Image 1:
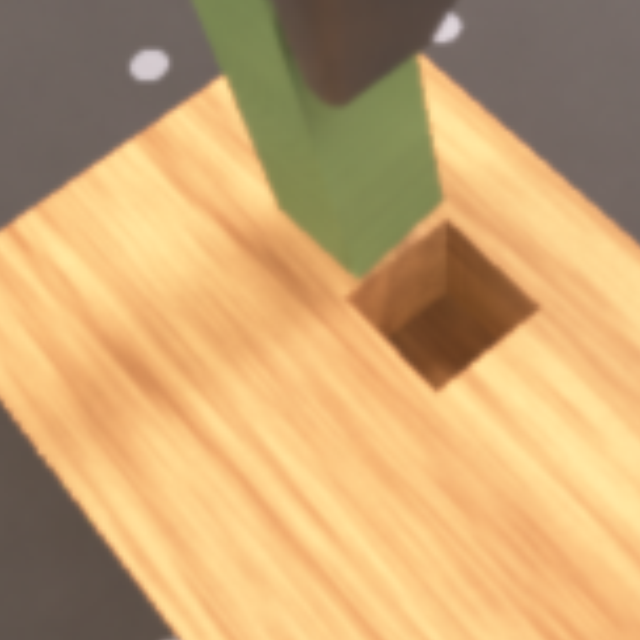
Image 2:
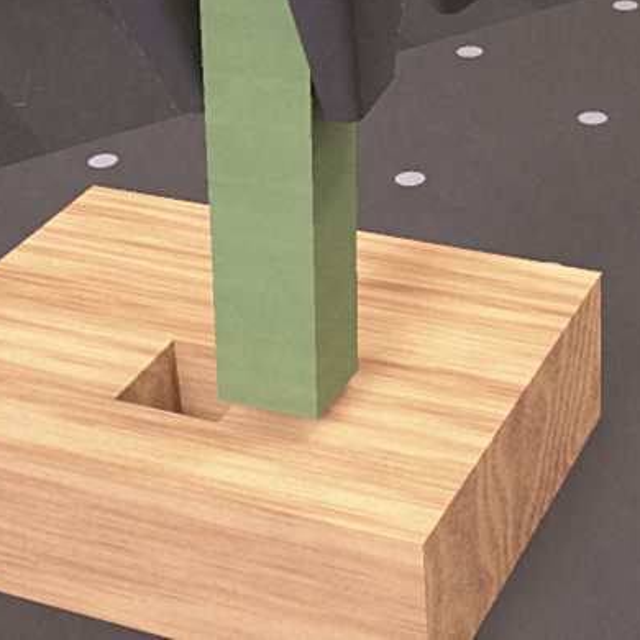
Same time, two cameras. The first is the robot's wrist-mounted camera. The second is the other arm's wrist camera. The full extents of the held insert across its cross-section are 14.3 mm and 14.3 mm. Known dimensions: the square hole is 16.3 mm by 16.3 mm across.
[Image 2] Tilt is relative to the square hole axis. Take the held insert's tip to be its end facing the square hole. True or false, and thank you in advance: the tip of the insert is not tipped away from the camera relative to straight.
True
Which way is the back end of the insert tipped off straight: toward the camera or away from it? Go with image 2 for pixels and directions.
The back end is tipped away from the camera.
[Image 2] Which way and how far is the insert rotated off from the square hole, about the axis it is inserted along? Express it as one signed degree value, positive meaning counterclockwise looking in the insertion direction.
+3°
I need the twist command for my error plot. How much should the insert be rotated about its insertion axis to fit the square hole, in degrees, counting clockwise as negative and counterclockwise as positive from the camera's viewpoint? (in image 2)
-3°
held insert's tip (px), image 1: (360, 205)
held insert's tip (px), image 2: (289, 385)
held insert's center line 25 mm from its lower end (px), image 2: (284, 215)
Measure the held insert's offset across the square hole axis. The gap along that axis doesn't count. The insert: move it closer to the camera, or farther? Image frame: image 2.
Farther
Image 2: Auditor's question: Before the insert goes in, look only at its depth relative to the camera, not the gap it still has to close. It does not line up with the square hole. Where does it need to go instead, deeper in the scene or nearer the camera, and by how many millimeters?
Deeper in the scene, 8.5 mm
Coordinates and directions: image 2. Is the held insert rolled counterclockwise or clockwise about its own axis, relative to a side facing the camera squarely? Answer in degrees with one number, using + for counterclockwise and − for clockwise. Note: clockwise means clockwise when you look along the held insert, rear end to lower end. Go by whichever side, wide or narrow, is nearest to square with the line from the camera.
-25
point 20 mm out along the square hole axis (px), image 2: (179, 254)
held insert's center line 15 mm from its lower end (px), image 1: (341, 141)
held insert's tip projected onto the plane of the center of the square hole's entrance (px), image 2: (290, 402)
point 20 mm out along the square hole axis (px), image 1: (441, 215)
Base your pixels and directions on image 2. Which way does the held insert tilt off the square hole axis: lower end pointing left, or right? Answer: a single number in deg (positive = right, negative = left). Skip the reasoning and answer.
-3
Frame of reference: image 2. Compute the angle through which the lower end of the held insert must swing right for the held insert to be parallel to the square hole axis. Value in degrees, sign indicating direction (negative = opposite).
3
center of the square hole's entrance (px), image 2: (194, 379)
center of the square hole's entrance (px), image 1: (442, 302)
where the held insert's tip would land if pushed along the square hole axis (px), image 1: (361, 216)
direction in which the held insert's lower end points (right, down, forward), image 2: [-0.01, 0.92, 0.38]
